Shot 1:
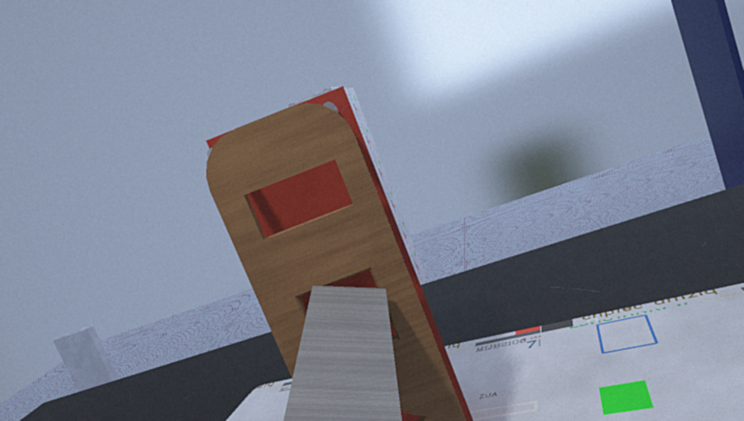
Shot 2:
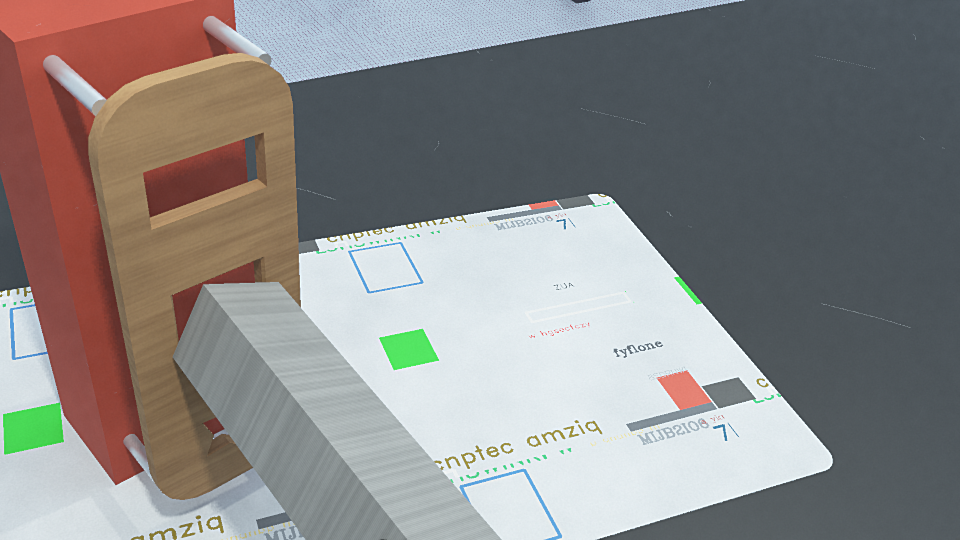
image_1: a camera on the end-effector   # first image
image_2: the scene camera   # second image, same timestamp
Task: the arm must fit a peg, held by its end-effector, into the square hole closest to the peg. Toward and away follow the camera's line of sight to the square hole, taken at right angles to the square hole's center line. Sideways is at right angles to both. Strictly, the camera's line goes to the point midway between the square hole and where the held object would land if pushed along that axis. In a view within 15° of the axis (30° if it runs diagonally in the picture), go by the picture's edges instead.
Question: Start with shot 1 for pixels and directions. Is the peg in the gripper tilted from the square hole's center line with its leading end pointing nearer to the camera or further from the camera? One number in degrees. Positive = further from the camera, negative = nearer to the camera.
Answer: -6
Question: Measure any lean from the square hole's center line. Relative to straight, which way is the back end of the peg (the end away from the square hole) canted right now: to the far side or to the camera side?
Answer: Far side
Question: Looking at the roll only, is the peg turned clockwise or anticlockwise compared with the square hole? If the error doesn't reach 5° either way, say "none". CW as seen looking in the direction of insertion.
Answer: Clockwise
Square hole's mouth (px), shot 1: (348, 318)
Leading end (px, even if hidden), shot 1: (347, 320)
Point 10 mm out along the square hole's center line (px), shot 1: (347, 327)
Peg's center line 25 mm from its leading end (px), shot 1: (346, 352)
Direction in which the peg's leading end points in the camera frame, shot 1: [-0.02, -0.25, 0.97]
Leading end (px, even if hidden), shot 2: (225, 317)
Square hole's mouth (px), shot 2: (223, 314)
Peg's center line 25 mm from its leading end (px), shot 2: (266, 369)
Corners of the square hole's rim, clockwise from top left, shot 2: (173, 296), (262, 259), (267, 331), (184, 370)
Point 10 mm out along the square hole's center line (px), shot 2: (239, 331)
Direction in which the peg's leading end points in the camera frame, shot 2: [-0.63, -0.59, 0.51]
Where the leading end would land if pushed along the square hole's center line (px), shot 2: (222, 315)
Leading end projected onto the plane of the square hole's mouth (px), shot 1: (347, 318)
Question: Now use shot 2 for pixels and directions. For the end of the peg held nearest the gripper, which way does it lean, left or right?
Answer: left
